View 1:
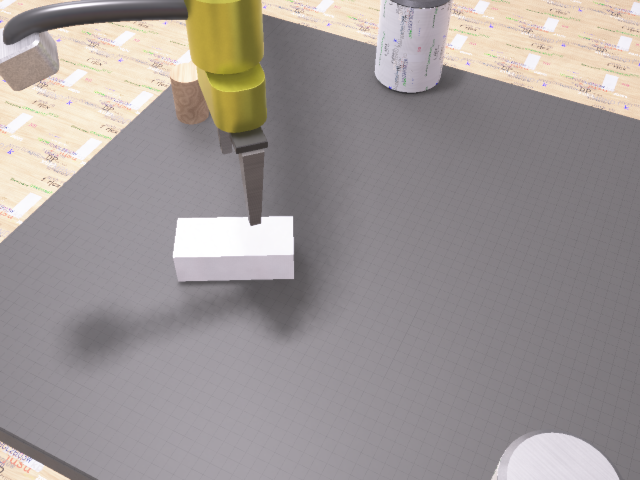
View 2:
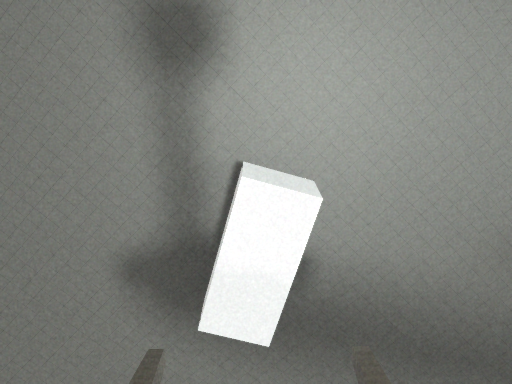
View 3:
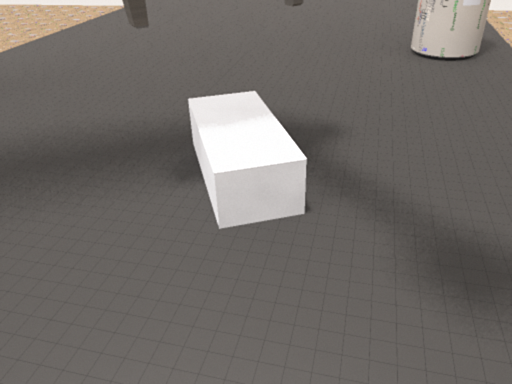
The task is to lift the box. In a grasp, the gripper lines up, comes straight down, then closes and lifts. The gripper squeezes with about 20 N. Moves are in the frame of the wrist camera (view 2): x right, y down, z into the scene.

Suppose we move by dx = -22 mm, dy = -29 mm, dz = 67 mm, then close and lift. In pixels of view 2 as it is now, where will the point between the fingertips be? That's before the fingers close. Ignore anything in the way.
(221, 257)

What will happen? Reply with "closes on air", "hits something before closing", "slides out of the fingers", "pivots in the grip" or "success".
hits something before closing

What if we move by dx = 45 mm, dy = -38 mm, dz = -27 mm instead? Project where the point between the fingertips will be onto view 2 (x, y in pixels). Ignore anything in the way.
(385, 279)

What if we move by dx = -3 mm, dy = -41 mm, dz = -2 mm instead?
(251, 258)

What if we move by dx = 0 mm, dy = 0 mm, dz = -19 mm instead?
(258, 375)

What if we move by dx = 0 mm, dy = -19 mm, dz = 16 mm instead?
(258, 298)

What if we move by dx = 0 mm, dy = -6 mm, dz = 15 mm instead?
(259, 327)

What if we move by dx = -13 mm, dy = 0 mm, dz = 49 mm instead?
(233, 315)

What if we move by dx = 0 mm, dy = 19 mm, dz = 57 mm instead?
(257, 344)
